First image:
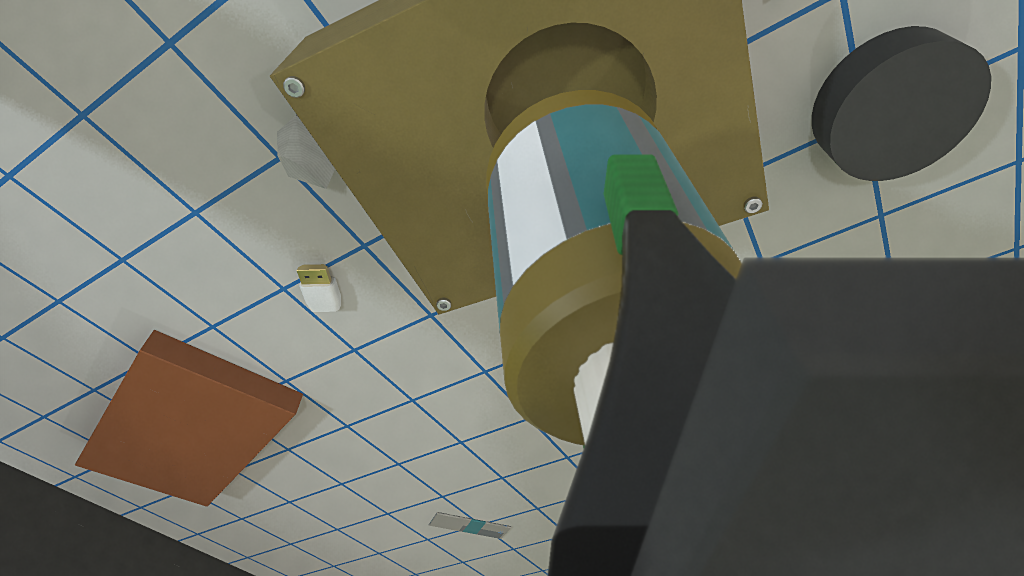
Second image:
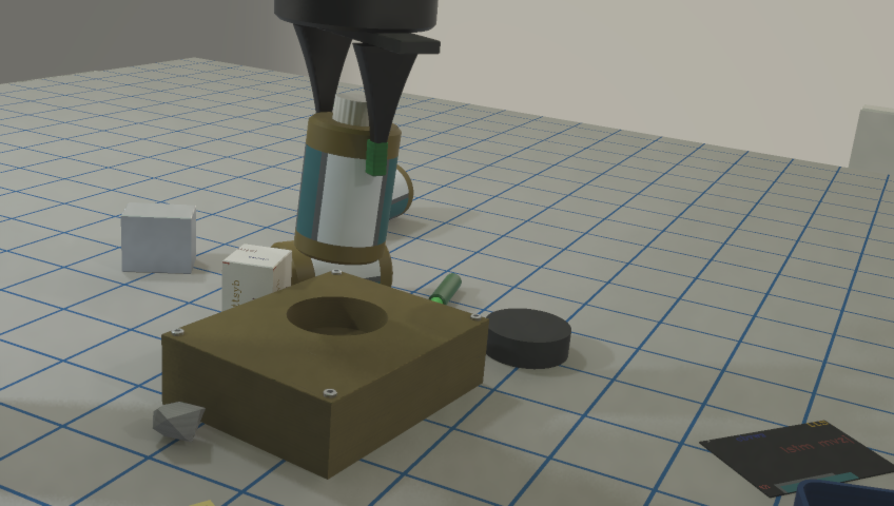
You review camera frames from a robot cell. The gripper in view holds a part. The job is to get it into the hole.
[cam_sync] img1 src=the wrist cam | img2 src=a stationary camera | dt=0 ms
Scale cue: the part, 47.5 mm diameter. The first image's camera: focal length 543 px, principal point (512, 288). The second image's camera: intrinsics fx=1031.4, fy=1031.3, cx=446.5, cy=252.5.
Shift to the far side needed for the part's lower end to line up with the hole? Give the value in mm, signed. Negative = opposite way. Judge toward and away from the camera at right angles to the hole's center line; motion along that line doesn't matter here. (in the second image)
+1.4

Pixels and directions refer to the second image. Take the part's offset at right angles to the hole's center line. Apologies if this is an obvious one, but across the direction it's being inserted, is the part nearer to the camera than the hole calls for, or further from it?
nearer

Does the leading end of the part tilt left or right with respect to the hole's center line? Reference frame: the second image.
left

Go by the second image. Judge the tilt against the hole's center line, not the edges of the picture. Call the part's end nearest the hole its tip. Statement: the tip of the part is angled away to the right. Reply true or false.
false

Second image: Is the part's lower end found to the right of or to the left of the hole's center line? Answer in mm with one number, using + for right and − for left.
-1.1

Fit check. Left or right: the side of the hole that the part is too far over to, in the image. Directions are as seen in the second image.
Left

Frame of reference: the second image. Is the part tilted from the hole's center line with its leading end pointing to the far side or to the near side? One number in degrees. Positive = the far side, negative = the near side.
-1.7

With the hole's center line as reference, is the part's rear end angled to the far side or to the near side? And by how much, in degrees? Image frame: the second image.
1.7° to the far side

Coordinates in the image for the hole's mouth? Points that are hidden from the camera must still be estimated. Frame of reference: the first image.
(569, 114)

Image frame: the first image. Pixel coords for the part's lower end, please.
(574, 174)

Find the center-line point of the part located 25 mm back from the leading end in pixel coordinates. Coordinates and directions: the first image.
(592, 228)

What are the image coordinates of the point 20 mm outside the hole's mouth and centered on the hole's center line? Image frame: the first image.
(575, 143)

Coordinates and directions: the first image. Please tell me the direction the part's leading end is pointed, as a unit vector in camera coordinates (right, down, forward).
[-0.08, -0.66, 0.74]

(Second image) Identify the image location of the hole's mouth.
(337, 315)

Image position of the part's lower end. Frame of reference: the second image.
(338, 251)

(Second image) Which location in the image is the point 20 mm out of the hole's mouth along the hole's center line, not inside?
(339, 280)

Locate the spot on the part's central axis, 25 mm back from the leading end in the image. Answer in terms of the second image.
(344, 205)

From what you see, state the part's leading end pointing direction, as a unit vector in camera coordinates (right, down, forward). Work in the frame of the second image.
[-0.16, 0.95, 0.28]

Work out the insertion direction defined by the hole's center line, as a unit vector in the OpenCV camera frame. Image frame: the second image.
[-0.08, 0.94, 0.32]

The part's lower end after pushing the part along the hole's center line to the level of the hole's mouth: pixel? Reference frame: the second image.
(335, 316)

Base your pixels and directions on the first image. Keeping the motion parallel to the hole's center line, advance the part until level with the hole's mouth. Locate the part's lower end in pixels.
(564, 116)

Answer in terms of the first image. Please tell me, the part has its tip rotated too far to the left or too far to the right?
Too far to the left.

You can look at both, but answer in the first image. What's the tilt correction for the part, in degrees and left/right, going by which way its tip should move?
4.4° right

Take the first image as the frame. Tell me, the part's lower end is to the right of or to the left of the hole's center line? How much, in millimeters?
1.8 mm left

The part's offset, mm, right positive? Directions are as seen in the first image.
-1.8 mm
